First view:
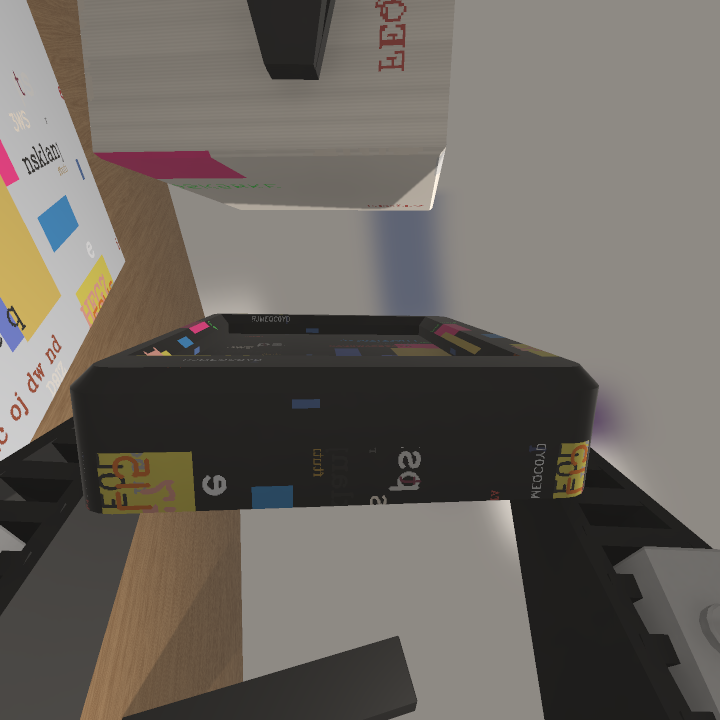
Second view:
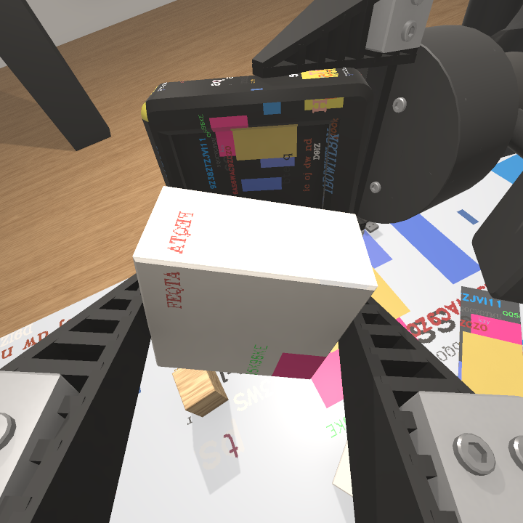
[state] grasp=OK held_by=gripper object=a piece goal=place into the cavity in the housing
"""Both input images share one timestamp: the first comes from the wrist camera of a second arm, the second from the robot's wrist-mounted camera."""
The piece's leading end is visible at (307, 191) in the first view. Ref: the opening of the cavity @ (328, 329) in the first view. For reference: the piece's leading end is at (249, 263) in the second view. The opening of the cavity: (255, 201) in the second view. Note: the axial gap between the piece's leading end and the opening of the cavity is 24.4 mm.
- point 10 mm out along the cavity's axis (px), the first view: (329, 274)

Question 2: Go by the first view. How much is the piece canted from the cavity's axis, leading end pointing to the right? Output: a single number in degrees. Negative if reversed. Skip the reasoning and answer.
0

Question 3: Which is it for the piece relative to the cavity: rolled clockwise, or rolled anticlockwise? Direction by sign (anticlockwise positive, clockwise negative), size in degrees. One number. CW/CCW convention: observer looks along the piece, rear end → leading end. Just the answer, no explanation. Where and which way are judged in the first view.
-14
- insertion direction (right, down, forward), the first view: [-0.02, 0.98, 0.21]
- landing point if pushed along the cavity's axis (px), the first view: (307, 328)

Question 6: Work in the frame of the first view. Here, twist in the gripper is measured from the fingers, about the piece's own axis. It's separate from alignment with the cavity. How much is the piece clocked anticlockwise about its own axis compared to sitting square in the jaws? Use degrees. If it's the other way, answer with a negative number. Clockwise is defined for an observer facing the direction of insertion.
-5

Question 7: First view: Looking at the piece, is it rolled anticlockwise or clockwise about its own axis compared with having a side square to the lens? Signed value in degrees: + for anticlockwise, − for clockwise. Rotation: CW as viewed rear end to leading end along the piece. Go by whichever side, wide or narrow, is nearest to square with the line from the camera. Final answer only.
-15

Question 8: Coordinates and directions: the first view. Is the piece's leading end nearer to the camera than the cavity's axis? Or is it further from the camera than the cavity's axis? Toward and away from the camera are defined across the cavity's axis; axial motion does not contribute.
further
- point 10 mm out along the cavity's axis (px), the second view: (254, 220)
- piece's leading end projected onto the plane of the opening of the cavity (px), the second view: (253, 211)
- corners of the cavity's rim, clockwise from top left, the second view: (166, 138), (331, 127), (320, 248), (202, 253)
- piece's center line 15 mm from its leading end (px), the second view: (247, 306)
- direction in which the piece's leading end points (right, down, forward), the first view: [-0.02, 0.98, 0.21]
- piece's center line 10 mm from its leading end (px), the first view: (307, 129)
